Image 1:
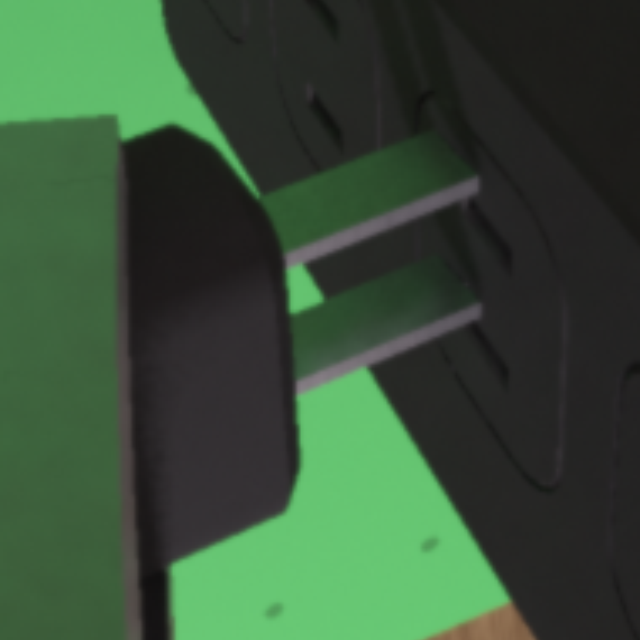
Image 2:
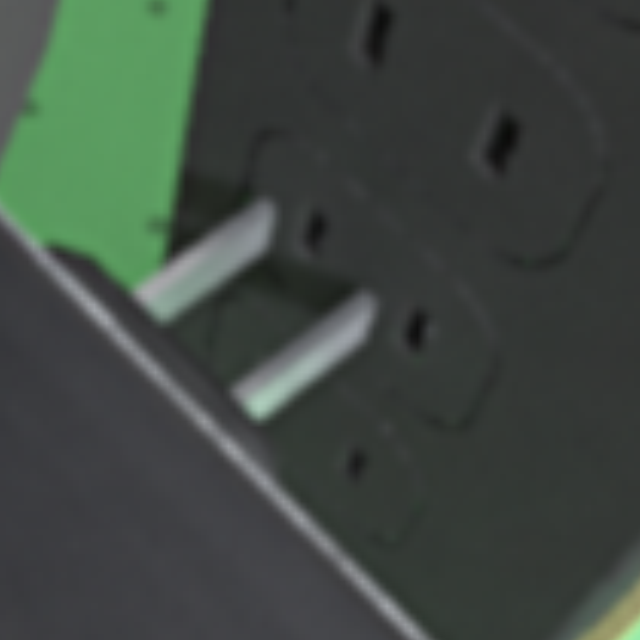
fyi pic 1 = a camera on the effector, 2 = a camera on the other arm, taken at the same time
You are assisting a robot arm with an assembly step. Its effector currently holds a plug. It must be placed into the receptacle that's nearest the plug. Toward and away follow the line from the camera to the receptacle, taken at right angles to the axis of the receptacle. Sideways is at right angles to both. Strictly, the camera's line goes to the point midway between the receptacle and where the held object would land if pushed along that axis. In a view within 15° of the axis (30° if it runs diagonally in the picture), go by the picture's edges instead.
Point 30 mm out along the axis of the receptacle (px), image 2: (108, 485)
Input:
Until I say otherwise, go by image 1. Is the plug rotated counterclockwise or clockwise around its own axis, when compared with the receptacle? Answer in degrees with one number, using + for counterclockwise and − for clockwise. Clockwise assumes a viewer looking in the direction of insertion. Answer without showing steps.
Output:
2.6
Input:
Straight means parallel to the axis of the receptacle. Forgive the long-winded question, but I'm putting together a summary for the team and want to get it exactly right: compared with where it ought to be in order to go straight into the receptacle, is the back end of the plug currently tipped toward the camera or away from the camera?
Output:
Toward
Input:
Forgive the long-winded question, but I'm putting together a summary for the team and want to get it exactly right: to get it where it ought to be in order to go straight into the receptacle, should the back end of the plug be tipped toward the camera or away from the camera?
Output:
Away
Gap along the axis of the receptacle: 0.000 m
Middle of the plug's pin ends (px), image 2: (315, 267)
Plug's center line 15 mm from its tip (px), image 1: (291, 291)
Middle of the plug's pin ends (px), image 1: (461, 222)
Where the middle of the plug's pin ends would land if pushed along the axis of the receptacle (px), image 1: (465, 220)
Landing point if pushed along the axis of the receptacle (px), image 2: (319, 264)
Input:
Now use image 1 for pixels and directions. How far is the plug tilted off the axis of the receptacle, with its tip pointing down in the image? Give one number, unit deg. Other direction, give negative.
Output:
-3.1
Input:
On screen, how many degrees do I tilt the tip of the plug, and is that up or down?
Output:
3.1°, down
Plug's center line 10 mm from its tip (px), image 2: (236, 325)
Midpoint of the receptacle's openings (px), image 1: (485, 290)
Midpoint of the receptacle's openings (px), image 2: (360, 281)
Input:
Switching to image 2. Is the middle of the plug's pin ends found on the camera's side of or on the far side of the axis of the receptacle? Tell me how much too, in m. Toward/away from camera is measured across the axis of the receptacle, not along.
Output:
0.004 m to the far side
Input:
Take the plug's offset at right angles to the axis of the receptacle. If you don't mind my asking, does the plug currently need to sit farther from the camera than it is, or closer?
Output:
closer
